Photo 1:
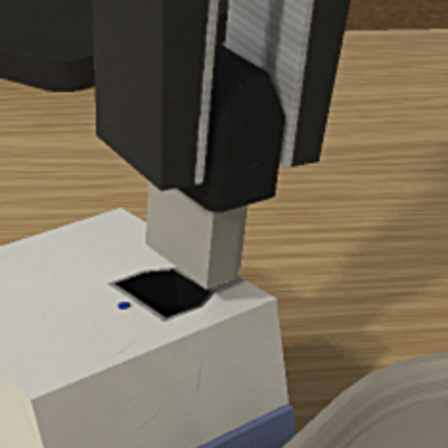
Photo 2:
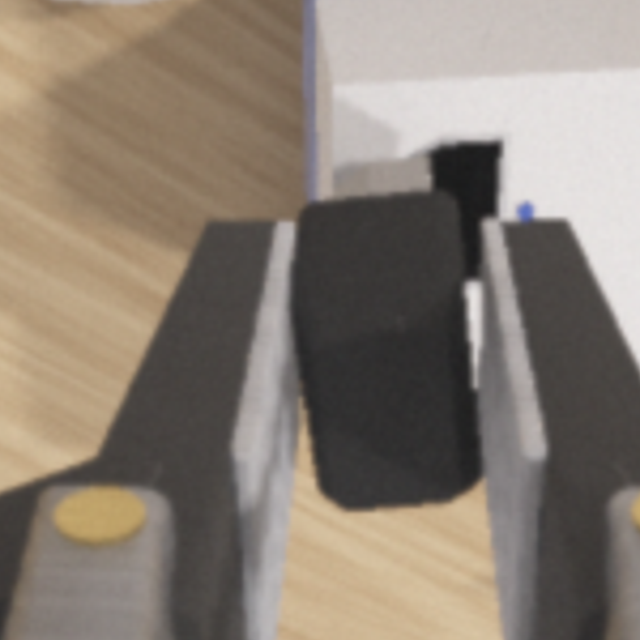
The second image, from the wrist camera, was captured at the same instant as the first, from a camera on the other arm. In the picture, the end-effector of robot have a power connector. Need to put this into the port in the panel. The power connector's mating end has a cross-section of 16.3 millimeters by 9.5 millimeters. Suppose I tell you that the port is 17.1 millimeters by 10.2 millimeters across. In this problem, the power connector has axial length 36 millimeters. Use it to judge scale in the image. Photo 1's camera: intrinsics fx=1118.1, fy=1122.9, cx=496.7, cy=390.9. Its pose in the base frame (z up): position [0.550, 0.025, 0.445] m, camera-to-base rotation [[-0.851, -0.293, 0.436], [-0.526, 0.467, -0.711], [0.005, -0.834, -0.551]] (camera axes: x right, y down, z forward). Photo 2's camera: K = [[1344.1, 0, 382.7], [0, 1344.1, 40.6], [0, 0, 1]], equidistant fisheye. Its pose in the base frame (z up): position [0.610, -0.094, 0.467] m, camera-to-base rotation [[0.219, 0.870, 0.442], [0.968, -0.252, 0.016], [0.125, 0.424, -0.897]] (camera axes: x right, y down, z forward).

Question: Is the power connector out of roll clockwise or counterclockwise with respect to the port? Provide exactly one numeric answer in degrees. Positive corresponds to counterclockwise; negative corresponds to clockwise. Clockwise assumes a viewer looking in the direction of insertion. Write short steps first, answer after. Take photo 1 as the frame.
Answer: Across its leading end, its midline runs from [175, 267] to [219, 253]
Matched to the port, that would run from [173, 265] to [220, 254]
So it's rolled about 6° counterclockwise
So: 6
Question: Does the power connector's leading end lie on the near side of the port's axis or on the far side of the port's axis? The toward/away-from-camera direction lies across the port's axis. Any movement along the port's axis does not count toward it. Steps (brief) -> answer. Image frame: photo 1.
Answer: Photo 1: leading end at [197, 260], port at [166, 290]
Photo 2: leading end at [387, 237], port at [449, 214]
Let g be the gap along the axis, d the offset away from photo 1's camera, and s the offset to the right in photo 1
s ≈ 6.0 mm
In photo 1 it looks 4.4 mm out along the axis: 0.89 g + 0.46 d - 0.01 s = 4.4
In photo 2 it looks -6.5 mm across the axis (right is positive): -0.7 d - 0.72 s = -6.5
Solving: g = 3.4 mm, d = 3.1 mm
So: far side
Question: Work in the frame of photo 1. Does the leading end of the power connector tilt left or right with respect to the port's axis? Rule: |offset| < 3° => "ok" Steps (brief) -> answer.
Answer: Leading end at [197, 260]
30 mm back along its center line: [211, 97]
If it were straight, that would be at [170, 89]
The difference has a component of 39.2 px right
At about 6.49 px/mm, that's 39.2 / 6.49 = 6.0 mm
Its rear end leans asin(6.0 / 30) = 12° that way, so its leading end points left
So: left
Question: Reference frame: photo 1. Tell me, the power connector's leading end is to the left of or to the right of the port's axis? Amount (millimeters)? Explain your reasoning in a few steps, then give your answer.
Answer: Leading end at [197, 260], port at [166, 290]
Gap along the axis ≈ 3.4 mm
Pushed straight in, it lands at [200, 277]
Its miss has a component of 36.0 px right
Scale that way ≈ 5.97 px/mm
Offset = 36.0 / 5.97 = 6.0 mm
So: 6.0 mm right
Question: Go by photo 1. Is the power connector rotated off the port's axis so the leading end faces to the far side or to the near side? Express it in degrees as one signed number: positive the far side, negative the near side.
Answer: 6
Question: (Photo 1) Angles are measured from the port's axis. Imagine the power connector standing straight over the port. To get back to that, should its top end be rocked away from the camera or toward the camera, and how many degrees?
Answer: Away from the camera, 6 degrees.
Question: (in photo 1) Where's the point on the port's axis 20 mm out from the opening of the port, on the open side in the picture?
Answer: [146, 180]
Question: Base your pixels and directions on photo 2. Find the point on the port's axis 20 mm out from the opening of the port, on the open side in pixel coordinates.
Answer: [487, 334]
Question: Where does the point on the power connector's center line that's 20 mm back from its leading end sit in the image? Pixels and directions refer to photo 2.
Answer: [388, 327]
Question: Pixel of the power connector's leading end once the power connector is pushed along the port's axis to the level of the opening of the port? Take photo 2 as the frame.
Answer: [383, 218]
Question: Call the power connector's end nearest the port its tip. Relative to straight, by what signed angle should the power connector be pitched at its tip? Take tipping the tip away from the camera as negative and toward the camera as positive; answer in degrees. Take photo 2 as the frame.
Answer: +12°
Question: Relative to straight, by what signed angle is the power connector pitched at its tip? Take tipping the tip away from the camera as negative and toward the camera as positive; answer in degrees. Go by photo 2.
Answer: -12°
